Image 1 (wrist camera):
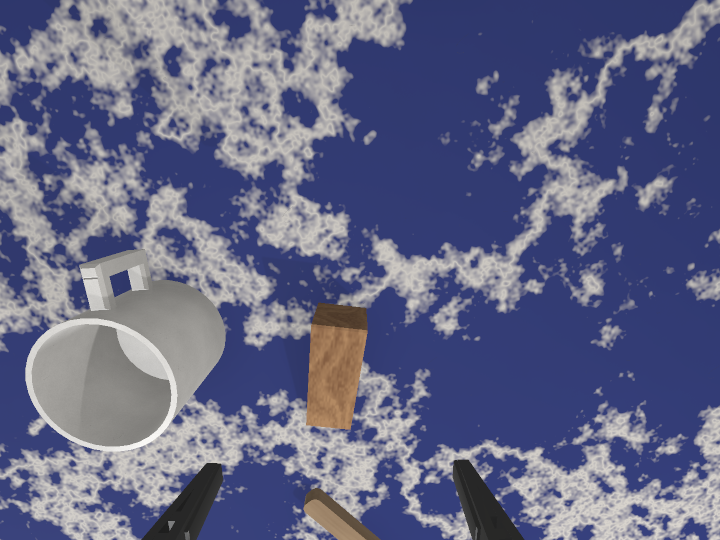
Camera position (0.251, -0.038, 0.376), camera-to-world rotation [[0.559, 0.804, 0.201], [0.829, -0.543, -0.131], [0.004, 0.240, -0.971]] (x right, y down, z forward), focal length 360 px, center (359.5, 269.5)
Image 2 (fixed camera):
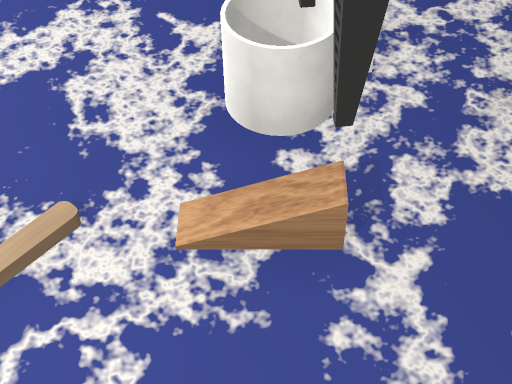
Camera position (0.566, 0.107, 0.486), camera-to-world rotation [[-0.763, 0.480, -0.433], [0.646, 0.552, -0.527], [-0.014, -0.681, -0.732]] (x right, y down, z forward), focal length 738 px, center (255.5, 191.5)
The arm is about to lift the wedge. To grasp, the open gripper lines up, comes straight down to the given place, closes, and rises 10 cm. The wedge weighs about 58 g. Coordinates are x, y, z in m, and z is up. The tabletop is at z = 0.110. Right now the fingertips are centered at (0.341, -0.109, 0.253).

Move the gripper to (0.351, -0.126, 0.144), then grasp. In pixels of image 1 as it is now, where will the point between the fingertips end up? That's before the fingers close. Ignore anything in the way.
(335, 371)

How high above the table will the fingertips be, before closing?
0.034 m

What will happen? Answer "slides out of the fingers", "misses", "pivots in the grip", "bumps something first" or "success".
misses

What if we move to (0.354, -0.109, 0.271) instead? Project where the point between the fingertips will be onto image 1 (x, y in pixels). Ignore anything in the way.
(355, 532)

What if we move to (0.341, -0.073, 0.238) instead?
(408, 403)

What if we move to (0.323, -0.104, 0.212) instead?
(331, 376)

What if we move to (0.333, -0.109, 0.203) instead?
(334, 387)

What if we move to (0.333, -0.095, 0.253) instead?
(356, 440)

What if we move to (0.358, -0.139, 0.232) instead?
(310, 488)

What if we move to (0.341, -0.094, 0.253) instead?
(369, 451)

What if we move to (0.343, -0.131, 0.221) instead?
(308, 443)
